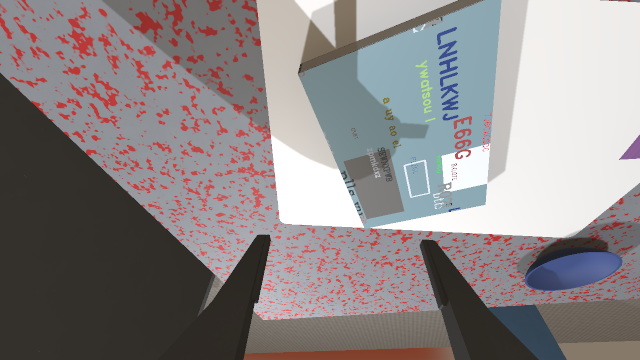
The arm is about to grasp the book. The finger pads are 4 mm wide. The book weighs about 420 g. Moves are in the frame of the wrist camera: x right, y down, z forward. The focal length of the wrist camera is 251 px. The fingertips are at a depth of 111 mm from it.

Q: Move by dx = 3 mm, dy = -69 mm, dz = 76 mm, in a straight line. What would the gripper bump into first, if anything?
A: Nothing

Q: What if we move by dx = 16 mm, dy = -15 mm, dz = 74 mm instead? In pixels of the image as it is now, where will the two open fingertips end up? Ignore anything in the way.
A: (312, 193) and (401, 196)

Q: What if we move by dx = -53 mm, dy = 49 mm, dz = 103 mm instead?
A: (231, 267) and (309, 269)

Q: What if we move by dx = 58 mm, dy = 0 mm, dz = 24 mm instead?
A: (387, 227) and (511, 230)

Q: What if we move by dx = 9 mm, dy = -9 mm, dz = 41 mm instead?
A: (298, 207) and (408, 210)
